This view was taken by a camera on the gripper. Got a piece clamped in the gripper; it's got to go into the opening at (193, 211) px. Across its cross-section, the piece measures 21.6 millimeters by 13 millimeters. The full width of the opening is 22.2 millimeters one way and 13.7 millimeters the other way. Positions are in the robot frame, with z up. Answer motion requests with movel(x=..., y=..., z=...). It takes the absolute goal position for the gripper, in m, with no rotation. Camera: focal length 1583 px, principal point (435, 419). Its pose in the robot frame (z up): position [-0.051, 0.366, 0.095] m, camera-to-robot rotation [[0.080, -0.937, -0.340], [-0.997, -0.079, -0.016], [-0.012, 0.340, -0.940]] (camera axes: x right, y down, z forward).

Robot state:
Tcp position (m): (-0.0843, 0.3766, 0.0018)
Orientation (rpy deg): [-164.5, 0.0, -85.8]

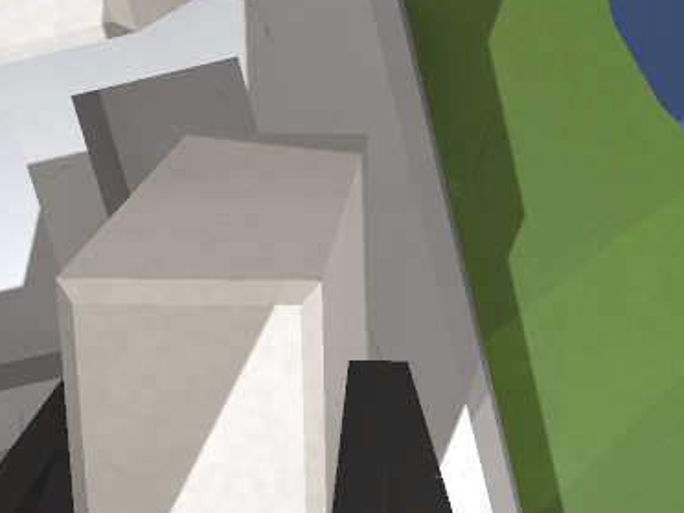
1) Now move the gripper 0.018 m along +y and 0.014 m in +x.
movel(x=-0.0703, y=0.3946, z=0.0018)

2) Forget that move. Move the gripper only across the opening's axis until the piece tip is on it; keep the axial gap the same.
movel(x=-0.0825, y=0.3850, z=0.0018)
